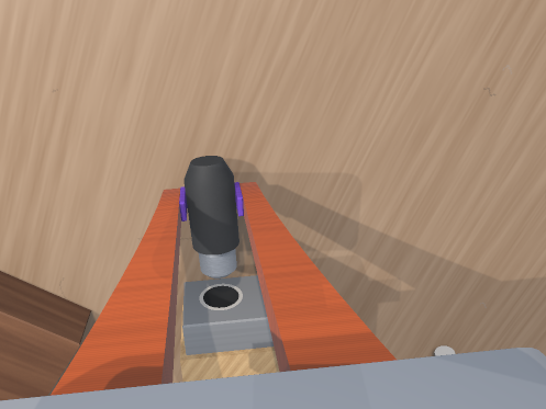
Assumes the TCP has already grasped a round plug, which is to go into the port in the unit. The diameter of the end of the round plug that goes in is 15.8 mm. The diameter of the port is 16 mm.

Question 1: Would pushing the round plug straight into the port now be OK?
Yes. It's lined up and straight, so push it straight in.
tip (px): (219,271)
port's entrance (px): (221,296)
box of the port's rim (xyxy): [203, 285, 239, 307]
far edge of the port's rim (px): (220,286)
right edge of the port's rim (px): (238,294)
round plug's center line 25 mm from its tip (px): (213,219)
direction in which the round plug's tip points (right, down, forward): [0.09, 0.92, 0.38]
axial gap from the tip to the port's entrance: 13 mm
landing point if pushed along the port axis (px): (221,296)
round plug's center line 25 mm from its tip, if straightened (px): (214,220)
